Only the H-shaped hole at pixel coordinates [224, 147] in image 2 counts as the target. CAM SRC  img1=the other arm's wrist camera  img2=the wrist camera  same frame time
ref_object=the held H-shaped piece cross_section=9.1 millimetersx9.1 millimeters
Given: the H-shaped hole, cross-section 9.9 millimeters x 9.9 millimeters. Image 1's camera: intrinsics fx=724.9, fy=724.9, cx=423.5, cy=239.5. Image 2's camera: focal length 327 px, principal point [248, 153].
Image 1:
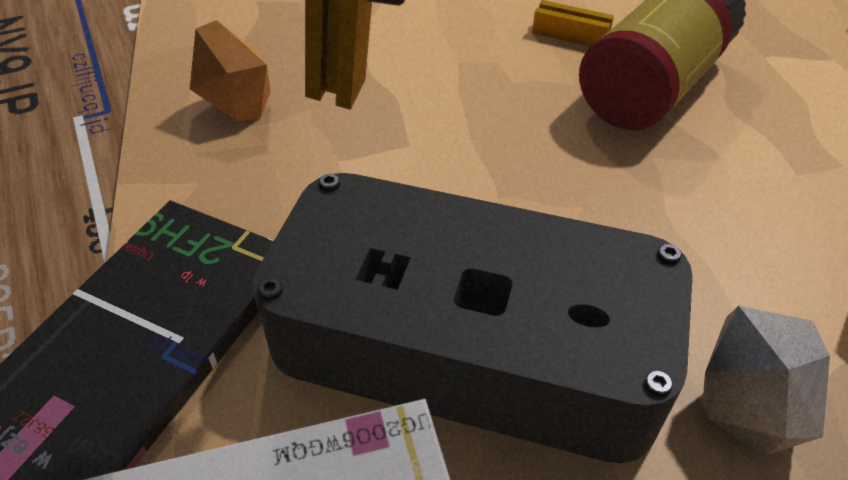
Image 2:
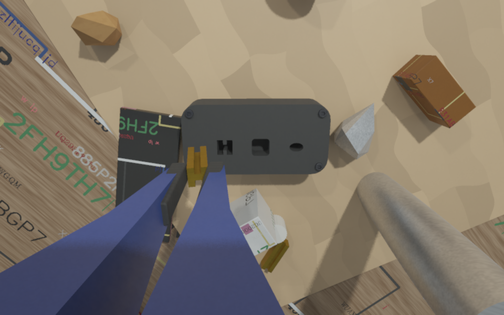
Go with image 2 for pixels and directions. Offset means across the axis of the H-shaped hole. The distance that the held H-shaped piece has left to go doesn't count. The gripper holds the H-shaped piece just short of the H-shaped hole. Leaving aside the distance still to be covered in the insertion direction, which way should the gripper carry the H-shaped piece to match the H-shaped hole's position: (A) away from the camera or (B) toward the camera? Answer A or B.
A
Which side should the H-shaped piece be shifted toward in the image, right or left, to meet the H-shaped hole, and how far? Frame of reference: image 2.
Right, 13 mm
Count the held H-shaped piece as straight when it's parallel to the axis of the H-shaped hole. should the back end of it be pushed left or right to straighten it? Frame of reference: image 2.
left
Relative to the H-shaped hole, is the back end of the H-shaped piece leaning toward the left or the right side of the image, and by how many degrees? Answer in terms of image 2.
Toward the right side, 9 degrees
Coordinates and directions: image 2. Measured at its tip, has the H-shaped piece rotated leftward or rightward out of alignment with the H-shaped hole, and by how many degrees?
Leftward, 9°
